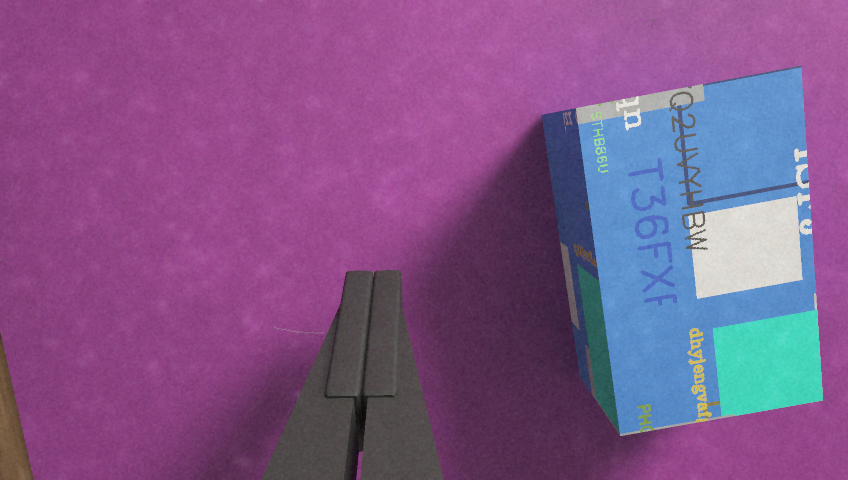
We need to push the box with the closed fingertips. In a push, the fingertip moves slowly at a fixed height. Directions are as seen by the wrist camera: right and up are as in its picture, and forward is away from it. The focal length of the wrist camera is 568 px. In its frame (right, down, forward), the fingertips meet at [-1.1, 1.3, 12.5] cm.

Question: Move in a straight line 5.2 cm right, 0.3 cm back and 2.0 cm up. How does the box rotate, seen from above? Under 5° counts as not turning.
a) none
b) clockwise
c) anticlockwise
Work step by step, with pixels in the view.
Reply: The push goes from [375, 297] to [615, 207].
In the view, it goes mostly right.
The center of mass is at [671, 247].
The push's line passes above the center of mass.
Pushing right, above the center of mass, turns it clockwise.
Answer: b

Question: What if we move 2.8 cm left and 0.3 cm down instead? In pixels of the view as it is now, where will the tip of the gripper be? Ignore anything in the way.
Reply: [245, 308]

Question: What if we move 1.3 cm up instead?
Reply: [375, 237]

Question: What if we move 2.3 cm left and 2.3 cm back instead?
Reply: [237, 309]

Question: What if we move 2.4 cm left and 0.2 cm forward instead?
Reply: [270, 296]
